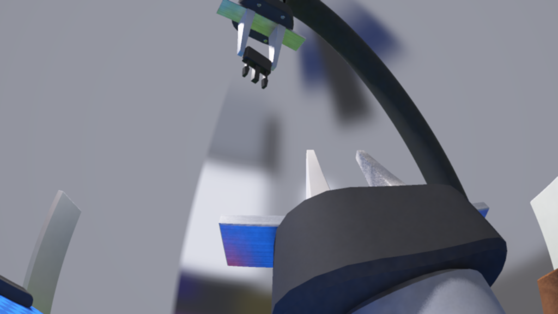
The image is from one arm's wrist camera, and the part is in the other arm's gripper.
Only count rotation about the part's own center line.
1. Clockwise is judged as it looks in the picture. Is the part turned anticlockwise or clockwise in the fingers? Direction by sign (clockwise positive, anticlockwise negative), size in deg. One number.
10
